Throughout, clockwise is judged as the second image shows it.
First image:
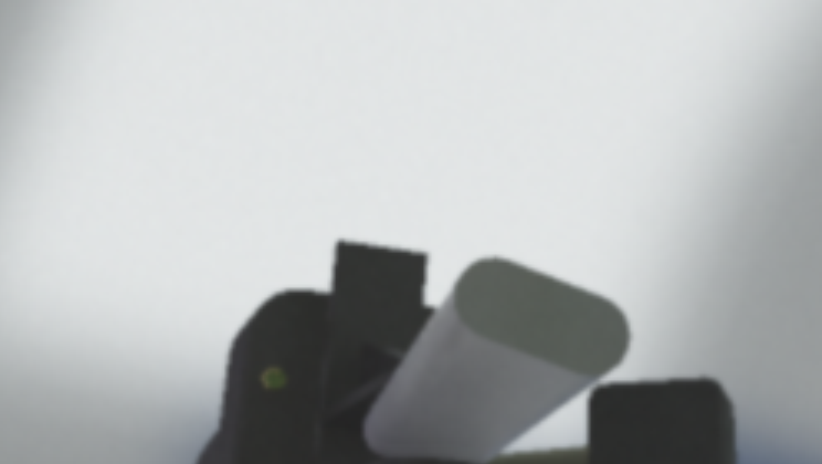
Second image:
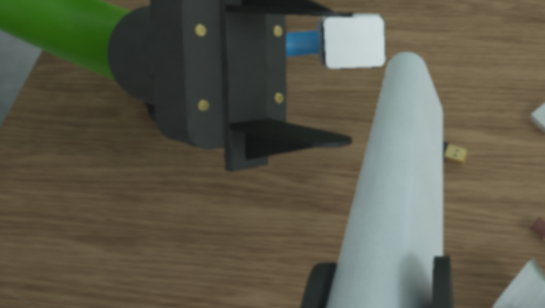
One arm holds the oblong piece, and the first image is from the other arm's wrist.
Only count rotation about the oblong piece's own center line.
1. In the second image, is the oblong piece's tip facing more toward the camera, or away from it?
away
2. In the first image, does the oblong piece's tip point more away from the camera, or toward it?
toward
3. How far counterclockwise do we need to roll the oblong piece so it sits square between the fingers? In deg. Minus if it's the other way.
-15.5
